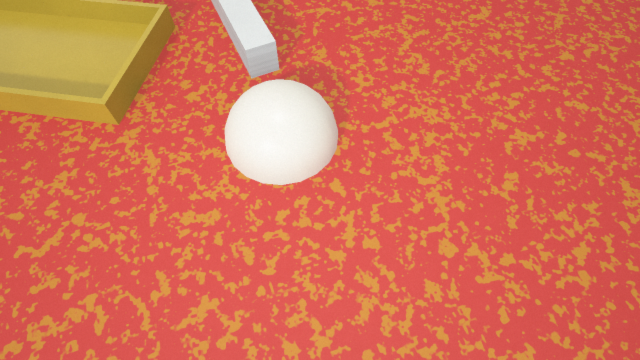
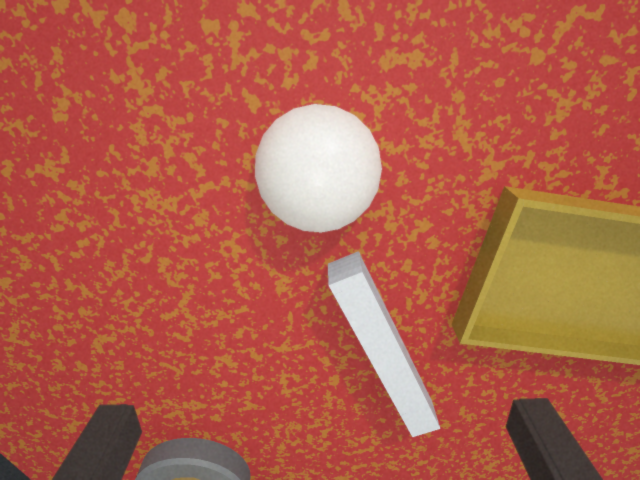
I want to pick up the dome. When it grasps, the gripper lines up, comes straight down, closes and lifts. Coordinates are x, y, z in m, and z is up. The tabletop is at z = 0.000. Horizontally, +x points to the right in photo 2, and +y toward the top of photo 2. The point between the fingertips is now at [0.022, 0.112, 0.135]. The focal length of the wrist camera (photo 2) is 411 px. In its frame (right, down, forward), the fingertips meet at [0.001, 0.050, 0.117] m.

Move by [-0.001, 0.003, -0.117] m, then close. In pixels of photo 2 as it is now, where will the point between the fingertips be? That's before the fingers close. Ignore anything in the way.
[318, 226]

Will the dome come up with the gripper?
No.

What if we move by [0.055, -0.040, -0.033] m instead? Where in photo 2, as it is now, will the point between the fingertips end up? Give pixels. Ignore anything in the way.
[459, 415]

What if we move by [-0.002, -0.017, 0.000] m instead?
[317, 454]

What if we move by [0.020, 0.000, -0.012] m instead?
[388, 383]

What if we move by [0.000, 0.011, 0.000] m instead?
[323, 388]

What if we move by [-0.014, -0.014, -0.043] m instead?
[286, 348]

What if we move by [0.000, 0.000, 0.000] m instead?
[323, 415]

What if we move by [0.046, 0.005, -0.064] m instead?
[432, 278]

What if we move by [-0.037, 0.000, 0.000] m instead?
[191, 415]
